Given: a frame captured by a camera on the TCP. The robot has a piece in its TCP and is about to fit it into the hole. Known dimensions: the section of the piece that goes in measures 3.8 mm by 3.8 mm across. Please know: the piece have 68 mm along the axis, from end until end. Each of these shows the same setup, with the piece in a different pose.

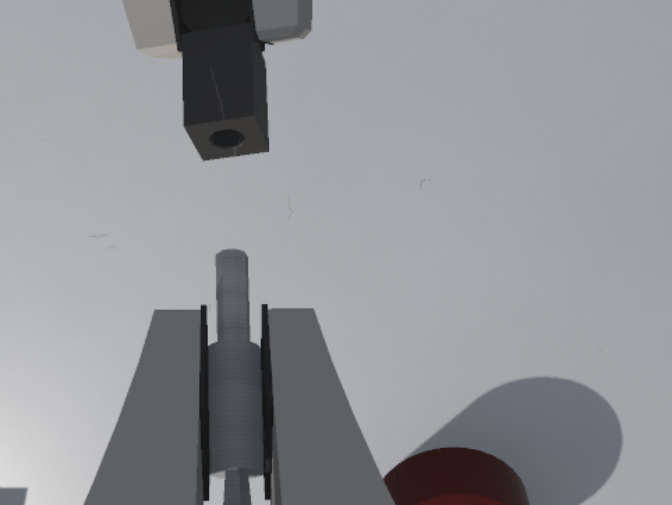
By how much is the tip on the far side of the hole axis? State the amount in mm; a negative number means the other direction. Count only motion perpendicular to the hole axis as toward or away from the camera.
0
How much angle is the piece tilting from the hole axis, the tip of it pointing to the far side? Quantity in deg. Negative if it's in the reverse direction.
0
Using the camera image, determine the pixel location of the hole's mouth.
[227, 139]
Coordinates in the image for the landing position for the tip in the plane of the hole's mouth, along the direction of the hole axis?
[228, 138]
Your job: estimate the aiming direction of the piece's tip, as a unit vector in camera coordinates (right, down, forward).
[-0.03, -0.97, 0.25]
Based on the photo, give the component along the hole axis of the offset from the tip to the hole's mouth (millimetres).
16 mm

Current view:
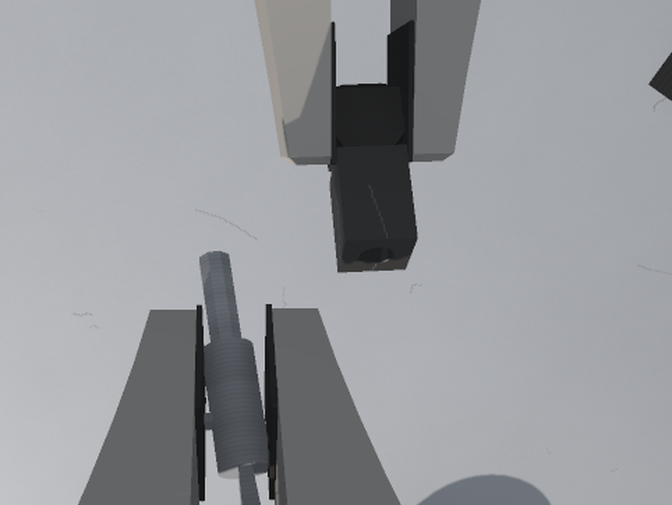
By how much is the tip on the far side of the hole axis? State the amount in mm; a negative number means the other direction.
-4
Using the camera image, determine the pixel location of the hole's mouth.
[376, 255]
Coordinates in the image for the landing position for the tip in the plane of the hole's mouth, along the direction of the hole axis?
[213, 255]
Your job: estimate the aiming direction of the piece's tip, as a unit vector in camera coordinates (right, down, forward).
[-0.15, -0.94, 0.29]
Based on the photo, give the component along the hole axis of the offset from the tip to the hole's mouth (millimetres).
0 mm

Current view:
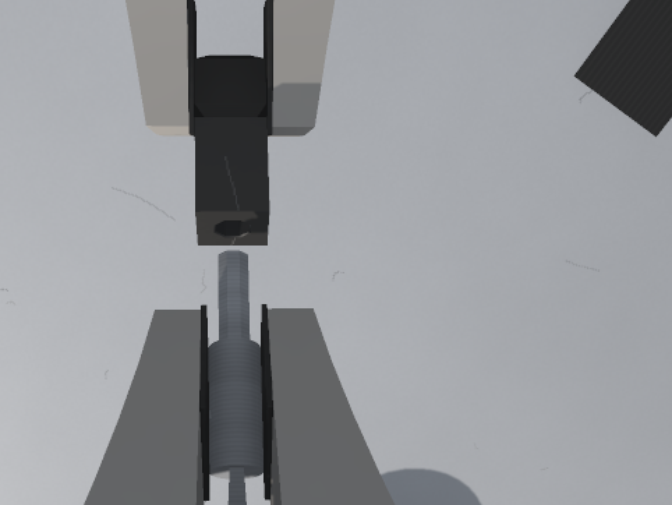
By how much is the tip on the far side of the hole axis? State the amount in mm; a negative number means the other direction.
0
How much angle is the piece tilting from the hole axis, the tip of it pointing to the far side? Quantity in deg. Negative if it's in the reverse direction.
0
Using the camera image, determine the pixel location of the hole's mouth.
[232, 229]
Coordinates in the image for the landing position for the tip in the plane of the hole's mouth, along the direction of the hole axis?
[232, 229]
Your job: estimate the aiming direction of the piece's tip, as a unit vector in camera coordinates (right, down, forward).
[-0.03, -0.96, 0.29]
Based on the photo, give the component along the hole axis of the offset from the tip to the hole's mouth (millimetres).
4 mm

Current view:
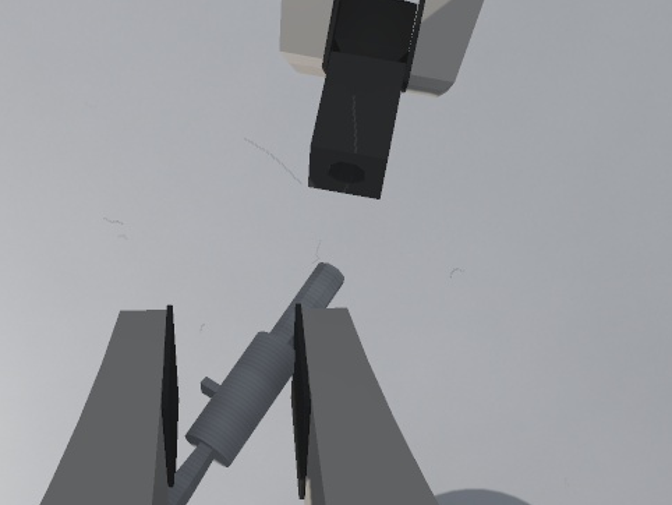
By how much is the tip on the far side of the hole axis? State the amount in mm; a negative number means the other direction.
+8
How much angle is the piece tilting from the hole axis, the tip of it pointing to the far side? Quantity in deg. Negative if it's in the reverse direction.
0
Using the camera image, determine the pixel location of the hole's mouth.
[346, 173]
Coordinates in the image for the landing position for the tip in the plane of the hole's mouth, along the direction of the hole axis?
[344, 209]
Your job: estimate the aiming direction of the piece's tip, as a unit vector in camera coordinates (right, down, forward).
[0.55, -0.80, 0.26]
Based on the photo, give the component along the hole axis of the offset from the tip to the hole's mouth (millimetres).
9 mm
